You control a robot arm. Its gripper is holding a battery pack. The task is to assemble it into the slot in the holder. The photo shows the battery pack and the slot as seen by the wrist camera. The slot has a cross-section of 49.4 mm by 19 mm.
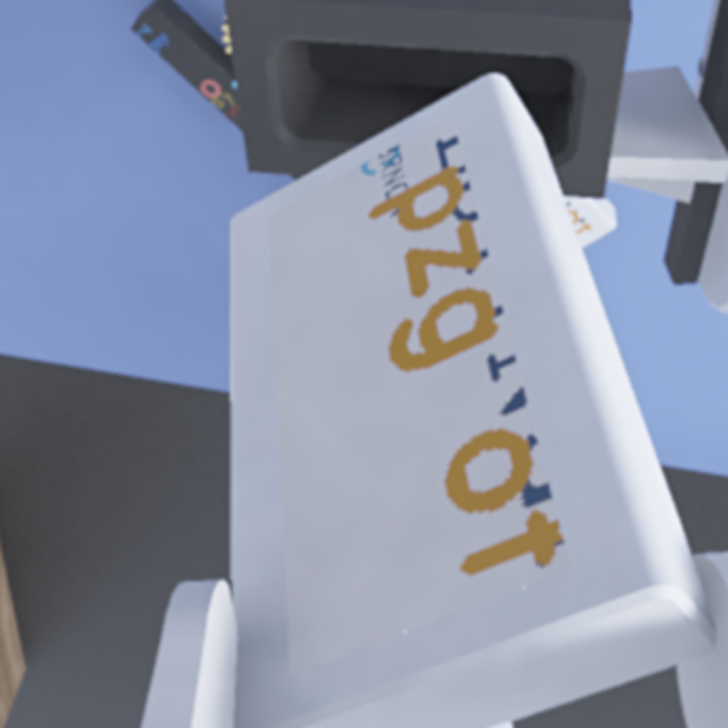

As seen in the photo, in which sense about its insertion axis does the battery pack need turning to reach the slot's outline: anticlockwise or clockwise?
clockwise

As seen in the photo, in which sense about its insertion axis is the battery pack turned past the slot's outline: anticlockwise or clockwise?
anticlockwise

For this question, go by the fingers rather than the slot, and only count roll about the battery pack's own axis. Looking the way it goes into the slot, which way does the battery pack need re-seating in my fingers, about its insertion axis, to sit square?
Clockwise

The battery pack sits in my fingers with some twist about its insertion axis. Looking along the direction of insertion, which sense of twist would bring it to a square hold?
Clockwise

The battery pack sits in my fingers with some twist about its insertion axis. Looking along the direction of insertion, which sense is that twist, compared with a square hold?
Counterclockwise

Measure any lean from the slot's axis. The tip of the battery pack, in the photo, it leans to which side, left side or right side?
left

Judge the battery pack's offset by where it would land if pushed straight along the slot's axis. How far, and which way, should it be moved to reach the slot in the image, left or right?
2.9 mm right
